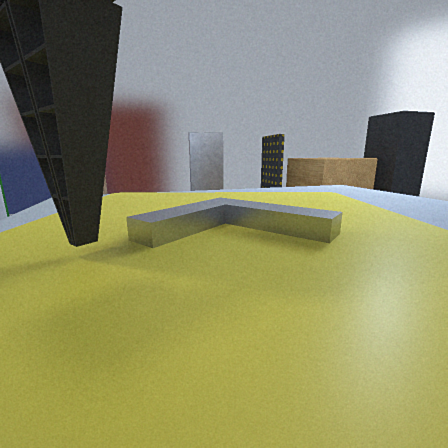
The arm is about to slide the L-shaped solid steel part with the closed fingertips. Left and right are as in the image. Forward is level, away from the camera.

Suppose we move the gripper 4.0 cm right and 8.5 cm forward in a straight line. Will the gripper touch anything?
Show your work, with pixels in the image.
Path of the gripper's tip: [83, 242] to [176, 212]
Height above the table: 0.8 cm to 0.8 cm
After 2.7 cm, a finger hits the L-shaped solid steel part at [127, 216].
Answer: Yes.
